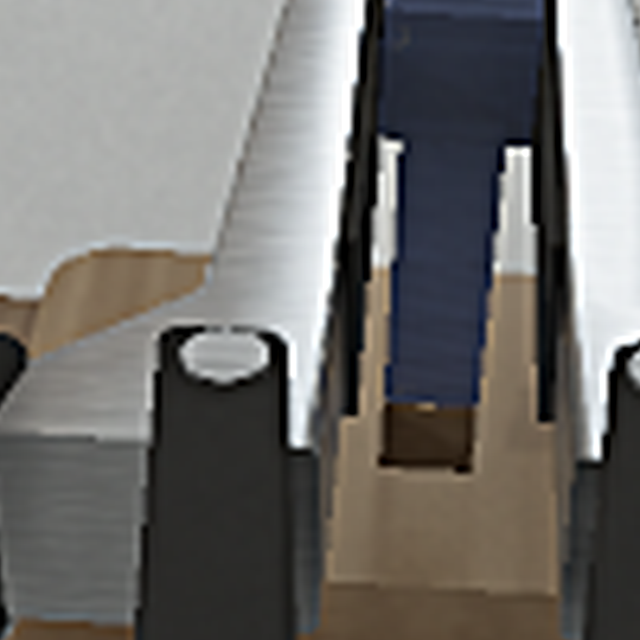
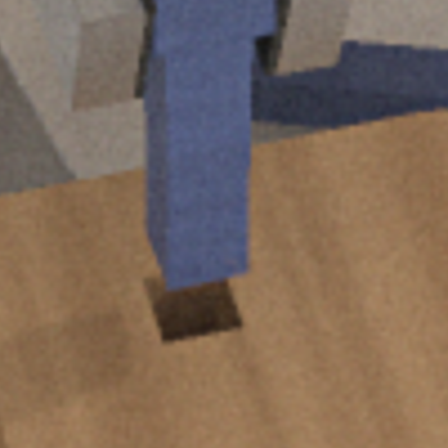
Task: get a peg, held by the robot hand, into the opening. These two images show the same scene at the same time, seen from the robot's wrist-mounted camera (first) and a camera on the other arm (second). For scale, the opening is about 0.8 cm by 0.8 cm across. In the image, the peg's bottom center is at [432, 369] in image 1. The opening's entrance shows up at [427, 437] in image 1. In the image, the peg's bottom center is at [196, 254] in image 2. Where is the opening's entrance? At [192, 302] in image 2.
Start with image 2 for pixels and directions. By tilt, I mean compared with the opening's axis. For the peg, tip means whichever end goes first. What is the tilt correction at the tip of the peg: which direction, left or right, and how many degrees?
Left, 3°
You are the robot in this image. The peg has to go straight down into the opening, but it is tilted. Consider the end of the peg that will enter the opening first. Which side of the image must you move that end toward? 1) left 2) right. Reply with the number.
1
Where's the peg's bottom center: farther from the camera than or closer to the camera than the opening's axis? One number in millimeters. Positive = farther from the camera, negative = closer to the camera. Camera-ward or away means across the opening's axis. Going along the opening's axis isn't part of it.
0.0
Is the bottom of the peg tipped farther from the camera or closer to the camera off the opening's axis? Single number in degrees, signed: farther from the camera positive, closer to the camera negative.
-7
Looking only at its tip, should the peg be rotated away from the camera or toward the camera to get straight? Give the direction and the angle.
Away from the camera, 7°
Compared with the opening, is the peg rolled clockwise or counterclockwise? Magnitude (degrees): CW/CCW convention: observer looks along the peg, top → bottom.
0°
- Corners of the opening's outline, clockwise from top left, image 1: [383, 402], [476, 408], [474, 473], [378, 467]
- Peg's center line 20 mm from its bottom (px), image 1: [446, 200]
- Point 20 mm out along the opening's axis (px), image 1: [440, 254]
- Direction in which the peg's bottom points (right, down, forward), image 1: [-0.04, 0.76, 0.65]
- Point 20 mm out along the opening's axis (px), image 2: [202, 175]
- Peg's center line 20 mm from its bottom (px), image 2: [196, 99]
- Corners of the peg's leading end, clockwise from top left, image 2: [146, 235], [224, 218], [247, 274], [168, 291]
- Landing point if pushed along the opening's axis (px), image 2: [192, 302]
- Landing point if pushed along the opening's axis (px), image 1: [427, 437]
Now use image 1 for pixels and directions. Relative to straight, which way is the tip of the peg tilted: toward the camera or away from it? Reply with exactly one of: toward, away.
away
